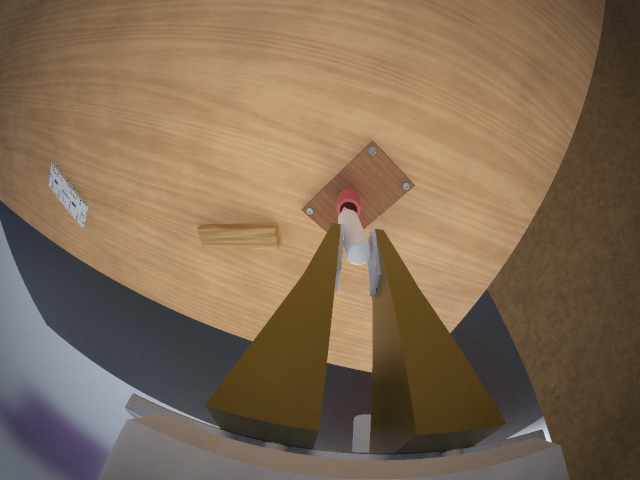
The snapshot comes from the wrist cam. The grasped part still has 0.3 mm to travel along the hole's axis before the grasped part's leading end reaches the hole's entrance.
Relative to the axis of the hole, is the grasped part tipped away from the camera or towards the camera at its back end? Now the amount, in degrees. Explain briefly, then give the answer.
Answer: If it were straight, the grasped part would be seen about 24° from end-on
It's seen about 21° from end-on
Its back end leans 24 - 21 = 3° towards the camera, so its tip points away from the camera
Final answer: 3° towards
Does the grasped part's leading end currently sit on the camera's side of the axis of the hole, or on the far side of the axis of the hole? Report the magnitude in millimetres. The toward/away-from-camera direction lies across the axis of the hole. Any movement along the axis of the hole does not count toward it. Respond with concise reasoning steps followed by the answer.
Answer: Tip at (344, 208), hole at (348, 210)
Gap along the axis ≈ 0.3 mm
Pushed straight in, it lands at (344, 208)
Its miss has a component of 1.5 px towards the camera
Scale that way ≈ 1.25 px/mm
Offset = 1.5 / 1.25 = 1.2 mm
Final answer: 1.2 mm to the camera's side
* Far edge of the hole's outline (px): (348, 218)
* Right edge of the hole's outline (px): (357, 210)
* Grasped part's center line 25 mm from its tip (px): (349, 222)
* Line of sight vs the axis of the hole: 24°
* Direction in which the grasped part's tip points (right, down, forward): [-0.04, -0.42, 0.90]
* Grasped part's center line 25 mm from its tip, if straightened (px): (343, 224)
